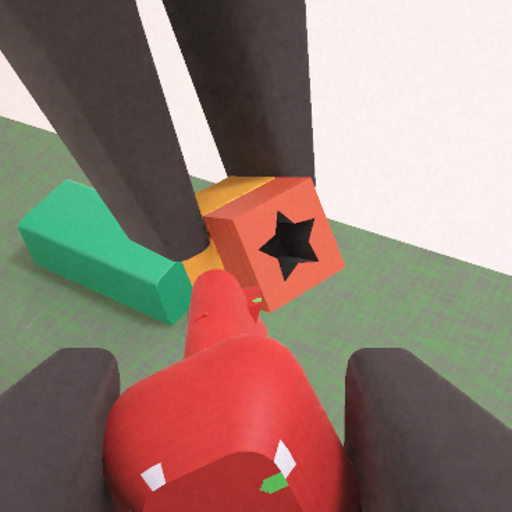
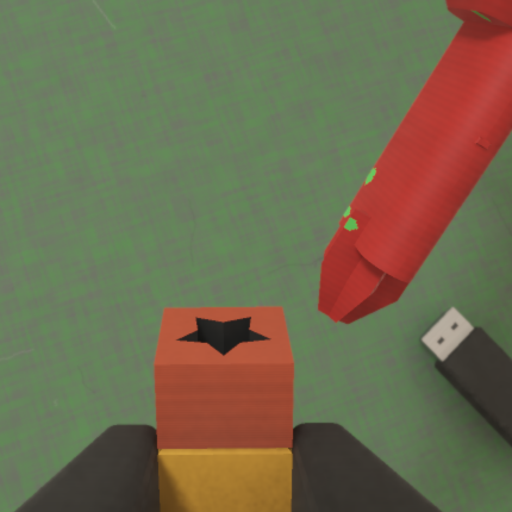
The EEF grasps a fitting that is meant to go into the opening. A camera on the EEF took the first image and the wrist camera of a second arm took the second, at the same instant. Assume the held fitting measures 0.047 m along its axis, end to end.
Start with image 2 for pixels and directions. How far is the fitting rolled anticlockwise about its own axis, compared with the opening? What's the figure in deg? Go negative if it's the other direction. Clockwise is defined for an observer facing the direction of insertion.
6

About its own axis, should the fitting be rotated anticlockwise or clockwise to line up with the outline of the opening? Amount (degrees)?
clockwise, 6°

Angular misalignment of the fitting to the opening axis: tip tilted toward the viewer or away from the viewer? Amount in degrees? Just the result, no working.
toward, 3°

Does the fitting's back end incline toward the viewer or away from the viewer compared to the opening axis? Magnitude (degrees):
away, 3°

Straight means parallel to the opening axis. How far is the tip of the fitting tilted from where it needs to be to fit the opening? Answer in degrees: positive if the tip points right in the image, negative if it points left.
-29°

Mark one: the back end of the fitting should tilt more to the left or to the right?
left

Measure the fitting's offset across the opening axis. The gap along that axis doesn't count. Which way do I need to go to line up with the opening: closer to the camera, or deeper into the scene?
Closer to the camera.

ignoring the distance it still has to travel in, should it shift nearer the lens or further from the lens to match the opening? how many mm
nearer the lens, 2.7 mm
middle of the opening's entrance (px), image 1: [291, 244]
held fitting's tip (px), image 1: [231, 297]
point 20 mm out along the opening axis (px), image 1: [386, 258]
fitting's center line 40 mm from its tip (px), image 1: [232, 479]
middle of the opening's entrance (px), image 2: [223, 333]
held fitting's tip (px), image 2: [331, 314]
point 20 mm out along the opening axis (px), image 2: [221, 131]
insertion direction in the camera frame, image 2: [0.01, 0.95, 0.30]
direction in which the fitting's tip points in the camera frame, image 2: [-0.48, 0.84, 0.26]
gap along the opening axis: 1.1 mm
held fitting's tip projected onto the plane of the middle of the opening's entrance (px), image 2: [331, 324]
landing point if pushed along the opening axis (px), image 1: [228, 296]
